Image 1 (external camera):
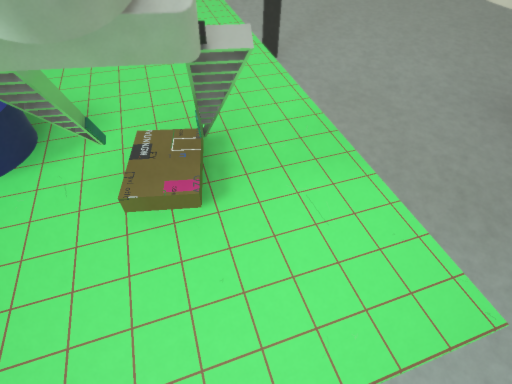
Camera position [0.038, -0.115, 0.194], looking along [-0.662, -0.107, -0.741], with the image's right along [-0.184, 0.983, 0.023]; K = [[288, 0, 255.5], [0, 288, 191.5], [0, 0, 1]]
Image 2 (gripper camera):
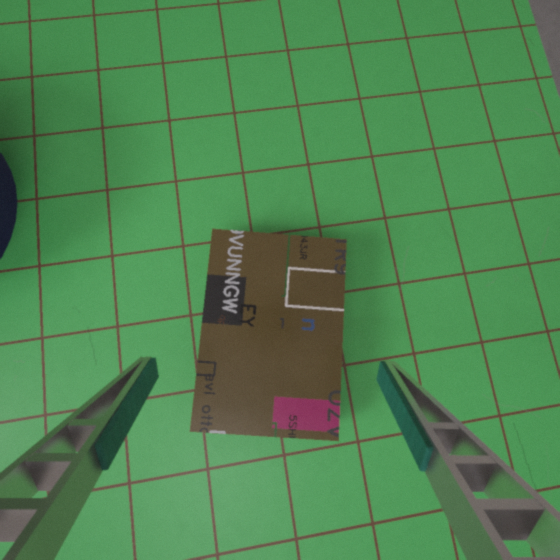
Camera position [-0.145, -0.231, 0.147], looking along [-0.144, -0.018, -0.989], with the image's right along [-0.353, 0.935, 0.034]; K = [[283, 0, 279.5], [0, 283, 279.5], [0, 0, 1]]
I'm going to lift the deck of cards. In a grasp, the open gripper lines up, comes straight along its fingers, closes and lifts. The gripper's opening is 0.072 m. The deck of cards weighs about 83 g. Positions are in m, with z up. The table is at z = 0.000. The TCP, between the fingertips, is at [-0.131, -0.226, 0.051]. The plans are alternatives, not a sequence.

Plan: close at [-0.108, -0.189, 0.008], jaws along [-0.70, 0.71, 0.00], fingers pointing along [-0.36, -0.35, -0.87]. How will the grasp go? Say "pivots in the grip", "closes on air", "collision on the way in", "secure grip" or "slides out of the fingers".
slides out of the fingers

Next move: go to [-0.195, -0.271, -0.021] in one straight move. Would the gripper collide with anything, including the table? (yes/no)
yes

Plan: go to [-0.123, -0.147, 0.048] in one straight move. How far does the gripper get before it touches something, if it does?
All the way

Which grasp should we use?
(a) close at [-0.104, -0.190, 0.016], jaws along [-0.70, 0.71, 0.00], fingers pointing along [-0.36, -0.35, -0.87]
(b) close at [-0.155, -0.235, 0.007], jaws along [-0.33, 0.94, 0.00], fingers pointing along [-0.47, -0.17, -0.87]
(b)

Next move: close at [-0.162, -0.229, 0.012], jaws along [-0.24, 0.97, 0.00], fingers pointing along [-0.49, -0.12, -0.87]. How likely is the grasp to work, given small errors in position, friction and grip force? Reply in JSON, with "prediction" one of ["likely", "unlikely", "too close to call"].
{"prediction": "too close to call"}

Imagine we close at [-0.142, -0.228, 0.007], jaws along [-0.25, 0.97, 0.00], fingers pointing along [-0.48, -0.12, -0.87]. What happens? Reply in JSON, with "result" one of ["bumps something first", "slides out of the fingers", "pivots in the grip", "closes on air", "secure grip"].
{"result": "secure grip"}
